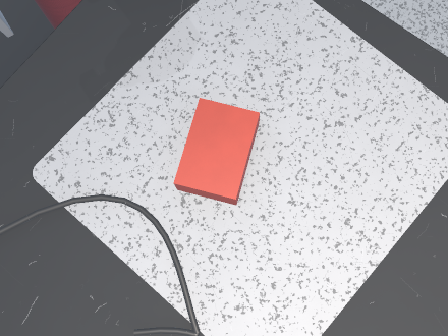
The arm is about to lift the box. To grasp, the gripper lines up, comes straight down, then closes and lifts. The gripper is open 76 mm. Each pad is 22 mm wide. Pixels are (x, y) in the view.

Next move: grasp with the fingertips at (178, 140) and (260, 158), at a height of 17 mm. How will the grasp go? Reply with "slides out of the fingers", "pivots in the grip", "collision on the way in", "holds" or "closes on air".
holds
